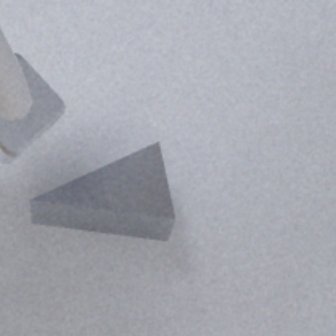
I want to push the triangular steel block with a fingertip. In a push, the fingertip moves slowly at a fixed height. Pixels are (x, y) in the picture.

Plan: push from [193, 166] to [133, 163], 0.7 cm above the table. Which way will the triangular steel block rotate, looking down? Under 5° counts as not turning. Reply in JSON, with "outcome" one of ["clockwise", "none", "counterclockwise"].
{"outcome": "counterclockwise"}
